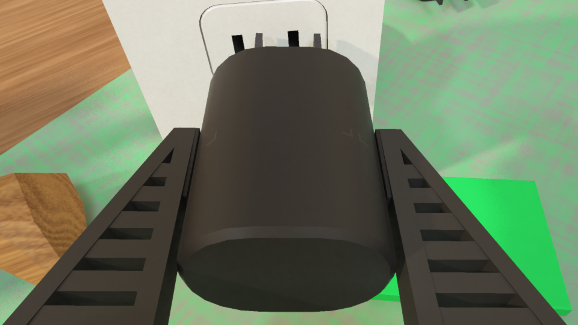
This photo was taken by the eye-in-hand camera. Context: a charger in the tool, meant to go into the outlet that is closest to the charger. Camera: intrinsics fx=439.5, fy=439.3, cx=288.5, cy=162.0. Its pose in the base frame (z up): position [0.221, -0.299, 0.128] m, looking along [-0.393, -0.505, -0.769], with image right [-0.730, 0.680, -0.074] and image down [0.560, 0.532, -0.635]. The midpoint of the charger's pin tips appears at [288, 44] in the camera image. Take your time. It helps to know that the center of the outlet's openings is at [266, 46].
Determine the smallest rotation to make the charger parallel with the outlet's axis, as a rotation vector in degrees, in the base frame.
[-1, 1, 1]
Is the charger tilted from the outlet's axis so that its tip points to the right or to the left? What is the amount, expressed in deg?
right, 2°
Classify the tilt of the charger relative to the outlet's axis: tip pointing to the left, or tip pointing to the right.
right
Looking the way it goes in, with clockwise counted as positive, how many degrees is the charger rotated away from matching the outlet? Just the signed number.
+5
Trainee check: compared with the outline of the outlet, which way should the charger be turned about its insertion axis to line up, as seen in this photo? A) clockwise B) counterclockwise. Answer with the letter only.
B
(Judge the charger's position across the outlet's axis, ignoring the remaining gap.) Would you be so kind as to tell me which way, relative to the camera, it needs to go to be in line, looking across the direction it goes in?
Away from the camera
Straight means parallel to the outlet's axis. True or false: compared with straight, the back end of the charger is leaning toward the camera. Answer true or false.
true
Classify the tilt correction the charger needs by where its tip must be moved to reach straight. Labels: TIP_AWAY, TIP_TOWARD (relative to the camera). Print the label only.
TIP_TOWARD
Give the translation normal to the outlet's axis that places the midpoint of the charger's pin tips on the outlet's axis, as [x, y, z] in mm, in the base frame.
[3.8, -3.4, -1.4]
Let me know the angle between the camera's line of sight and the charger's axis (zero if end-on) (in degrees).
34°
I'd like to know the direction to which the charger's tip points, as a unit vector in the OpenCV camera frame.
[0.00, -0.75, 0.66]
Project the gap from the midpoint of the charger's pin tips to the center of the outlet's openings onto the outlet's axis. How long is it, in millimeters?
2.0 mm
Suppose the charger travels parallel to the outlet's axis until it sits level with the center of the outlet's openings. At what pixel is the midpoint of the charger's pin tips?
[287, 39]
